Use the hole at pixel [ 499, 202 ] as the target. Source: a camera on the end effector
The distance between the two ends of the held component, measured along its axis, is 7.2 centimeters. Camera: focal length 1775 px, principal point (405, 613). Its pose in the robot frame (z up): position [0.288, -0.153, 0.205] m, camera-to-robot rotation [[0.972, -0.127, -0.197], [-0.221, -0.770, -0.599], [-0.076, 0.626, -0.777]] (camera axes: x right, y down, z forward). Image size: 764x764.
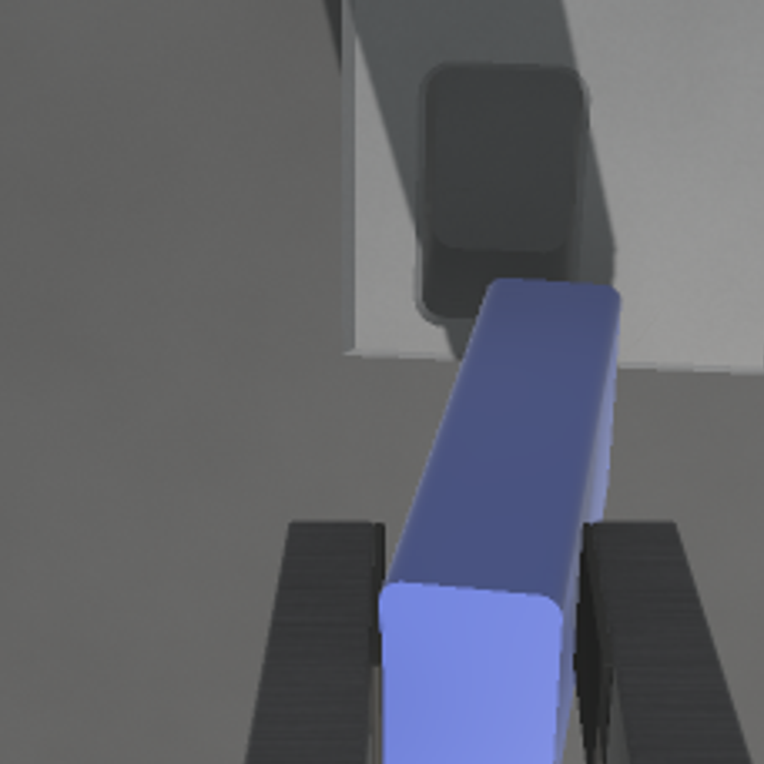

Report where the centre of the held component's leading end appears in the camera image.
(548, 391)
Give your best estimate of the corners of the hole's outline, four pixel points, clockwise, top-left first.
(426, 68), (584, 74), (567, 326), (420, 319)
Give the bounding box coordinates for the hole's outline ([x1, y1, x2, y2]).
[420, 68, 584, 326]
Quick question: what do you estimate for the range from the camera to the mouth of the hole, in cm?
22.5 cm
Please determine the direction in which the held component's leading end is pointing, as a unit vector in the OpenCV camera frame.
[0.17, -0.54, 0.83]
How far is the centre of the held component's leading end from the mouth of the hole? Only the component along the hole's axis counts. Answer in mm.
4 mm
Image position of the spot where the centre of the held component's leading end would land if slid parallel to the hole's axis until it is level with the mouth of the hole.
(548, 378)
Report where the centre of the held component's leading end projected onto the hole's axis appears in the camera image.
(498, 213)
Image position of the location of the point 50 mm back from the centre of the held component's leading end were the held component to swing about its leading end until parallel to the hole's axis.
(545, 596)
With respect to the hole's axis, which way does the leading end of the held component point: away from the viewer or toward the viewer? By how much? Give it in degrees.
Toward, 1°
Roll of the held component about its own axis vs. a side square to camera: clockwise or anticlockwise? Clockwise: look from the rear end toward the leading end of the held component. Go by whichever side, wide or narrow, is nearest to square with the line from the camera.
Anticlockwise
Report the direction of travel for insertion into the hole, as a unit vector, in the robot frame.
[-0.03, -0.11, -0.99]
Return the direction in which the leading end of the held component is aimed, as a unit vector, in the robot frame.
[0.07, -0.12, -0.99]
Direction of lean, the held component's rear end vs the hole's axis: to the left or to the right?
Left
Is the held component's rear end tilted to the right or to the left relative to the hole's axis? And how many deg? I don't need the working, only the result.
Left, 6°
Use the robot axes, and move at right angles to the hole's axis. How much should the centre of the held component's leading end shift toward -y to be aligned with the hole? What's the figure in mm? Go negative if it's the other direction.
-24
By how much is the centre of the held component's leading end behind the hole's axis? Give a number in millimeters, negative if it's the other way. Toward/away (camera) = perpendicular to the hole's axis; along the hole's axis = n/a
23
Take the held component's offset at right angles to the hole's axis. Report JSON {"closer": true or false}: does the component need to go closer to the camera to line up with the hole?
{"closer": true}
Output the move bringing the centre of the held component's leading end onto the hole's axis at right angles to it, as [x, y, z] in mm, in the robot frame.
[-2.0, 24.3, -2.6]
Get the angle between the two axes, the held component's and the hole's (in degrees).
6°
